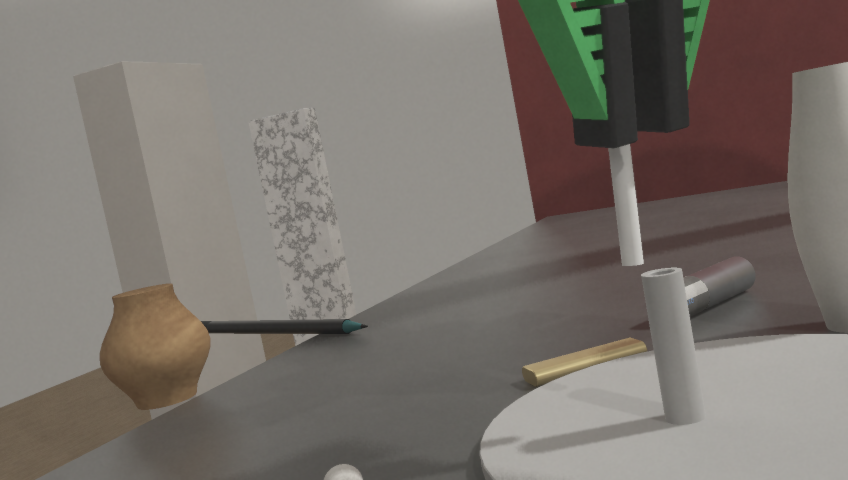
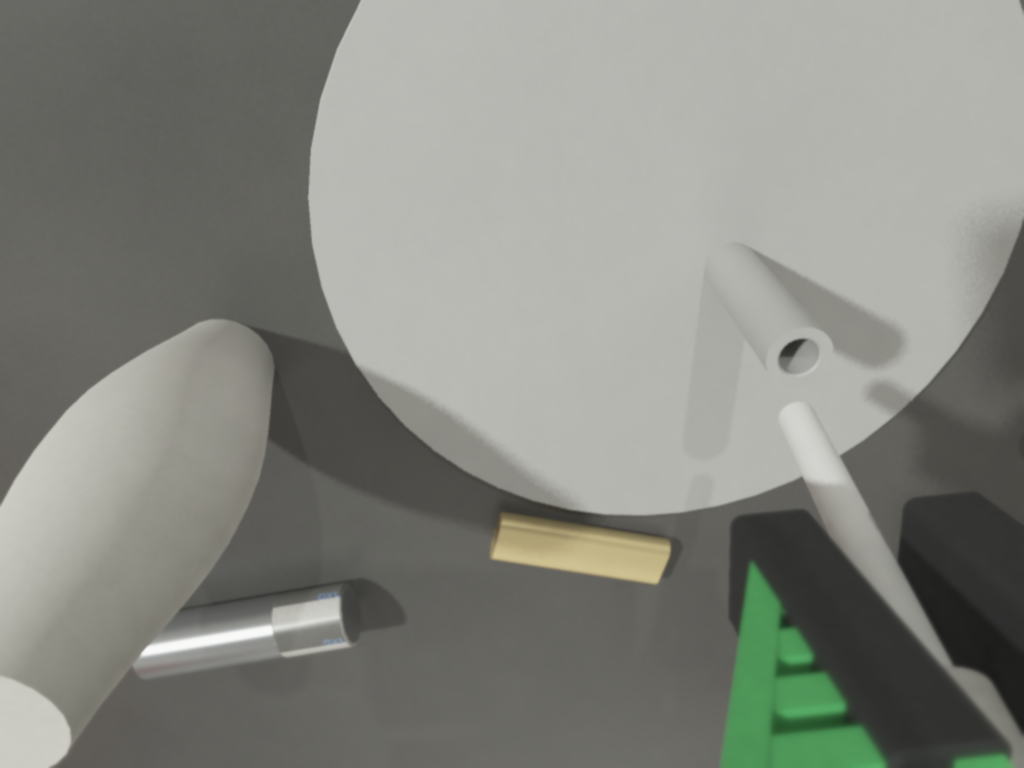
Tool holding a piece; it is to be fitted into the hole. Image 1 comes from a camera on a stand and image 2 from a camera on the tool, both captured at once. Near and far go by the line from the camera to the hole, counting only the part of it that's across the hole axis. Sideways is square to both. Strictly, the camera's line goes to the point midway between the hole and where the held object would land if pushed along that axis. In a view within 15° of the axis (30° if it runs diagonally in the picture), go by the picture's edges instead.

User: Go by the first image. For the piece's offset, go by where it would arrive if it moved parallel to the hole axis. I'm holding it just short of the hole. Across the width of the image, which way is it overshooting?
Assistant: To the left.
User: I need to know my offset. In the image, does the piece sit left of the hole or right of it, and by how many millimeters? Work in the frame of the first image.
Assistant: Left of it, 6.2 mm
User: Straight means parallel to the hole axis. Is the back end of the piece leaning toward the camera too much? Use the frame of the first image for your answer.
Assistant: No
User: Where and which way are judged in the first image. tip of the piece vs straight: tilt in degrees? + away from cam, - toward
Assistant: -4°
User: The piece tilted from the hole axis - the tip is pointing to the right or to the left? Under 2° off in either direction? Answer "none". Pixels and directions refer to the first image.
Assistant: Left
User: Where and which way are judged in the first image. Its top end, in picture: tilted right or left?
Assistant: right
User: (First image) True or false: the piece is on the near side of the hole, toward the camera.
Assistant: False
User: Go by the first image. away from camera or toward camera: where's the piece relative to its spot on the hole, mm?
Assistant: away from camera, 6.1 mm
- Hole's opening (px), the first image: [661, 272]
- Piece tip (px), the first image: [632, 264]
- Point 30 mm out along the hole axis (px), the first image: [640, 145]
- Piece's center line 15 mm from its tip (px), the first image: [625, 203]
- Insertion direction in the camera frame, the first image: [0.19, 0.98, 0.10]
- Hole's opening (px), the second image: [799, 357]
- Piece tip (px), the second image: [796, 417]
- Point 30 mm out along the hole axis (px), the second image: [900, 489]
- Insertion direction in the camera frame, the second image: [-0.02, -0.49, 0.87]
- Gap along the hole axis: 1.8 mm
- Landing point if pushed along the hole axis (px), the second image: [792, 410]
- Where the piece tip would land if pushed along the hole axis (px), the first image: [634, 271]
